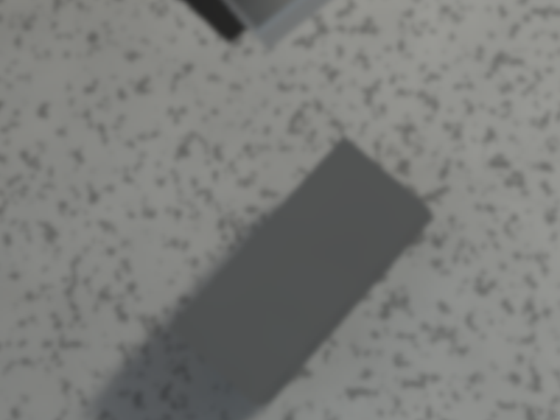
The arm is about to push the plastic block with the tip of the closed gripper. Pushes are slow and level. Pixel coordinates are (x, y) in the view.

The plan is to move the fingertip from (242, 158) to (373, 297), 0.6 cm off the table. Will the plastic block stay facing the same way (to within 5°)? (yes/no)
no
